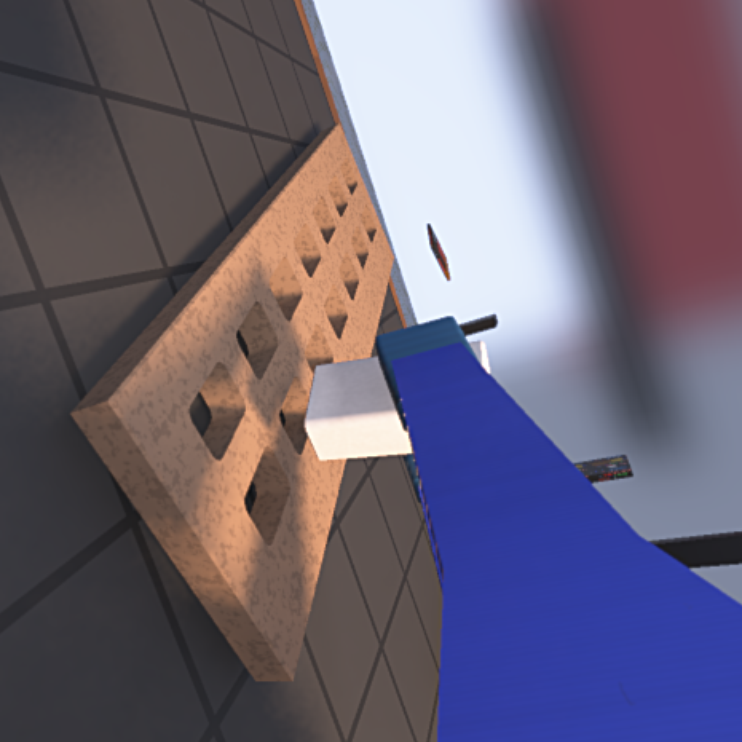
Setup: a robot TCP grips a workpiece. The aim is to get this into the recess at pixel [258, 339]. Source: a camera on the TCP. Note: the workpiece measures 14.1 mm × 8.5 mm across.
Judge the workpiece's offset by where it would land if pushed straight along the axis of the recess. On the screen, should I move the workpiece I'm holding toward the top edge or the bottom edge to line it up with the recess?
top
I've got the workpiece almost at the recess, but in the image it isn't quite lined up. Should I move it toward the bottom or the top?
top
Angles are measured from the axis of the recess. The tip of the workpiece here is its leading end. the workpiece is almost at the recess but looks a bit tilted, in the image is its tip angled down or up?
its tip is angled up.
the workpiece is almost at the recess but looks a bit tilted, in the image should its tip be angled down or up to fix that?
its tip should be angled down.
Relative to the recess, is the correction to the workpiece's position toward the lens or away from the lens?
Away from the lens
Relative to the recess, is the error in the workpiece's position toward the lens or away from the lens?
Toward the lens
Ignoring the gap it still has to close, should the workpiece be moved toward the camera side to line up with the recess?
No
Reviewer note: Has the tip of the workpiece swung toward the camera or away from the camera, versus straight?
The tip has swung 4° toward the camera.
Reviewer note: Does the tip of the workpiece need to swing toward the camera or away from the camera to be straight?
The tip needs to swing 4° away from the camera.
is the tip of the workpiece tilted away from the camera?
no
